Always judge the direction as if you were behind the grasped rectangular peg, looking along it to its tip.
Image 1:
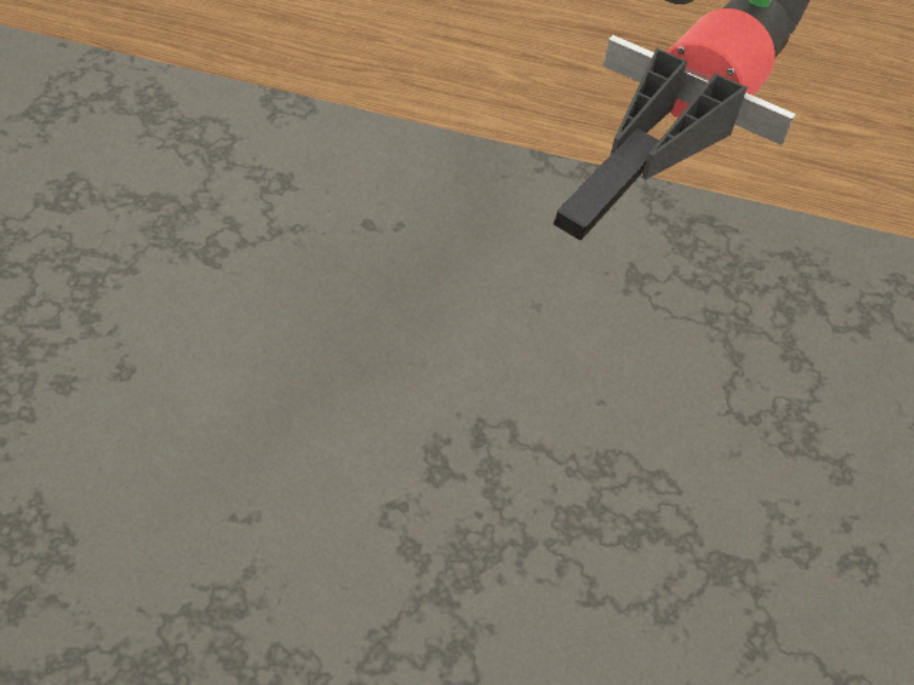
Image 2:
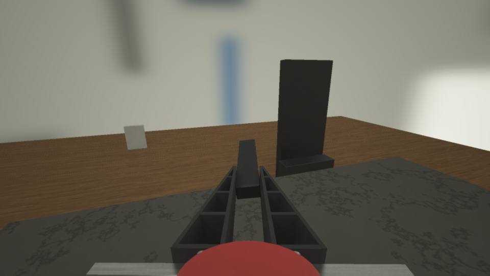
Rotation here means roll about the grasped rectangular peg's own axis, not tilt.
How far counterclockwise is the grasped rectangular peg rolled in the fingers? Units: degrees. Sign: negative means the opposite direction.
6

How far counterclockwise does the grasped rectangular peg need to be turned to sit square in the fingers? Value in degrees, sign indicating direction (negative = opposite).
-6
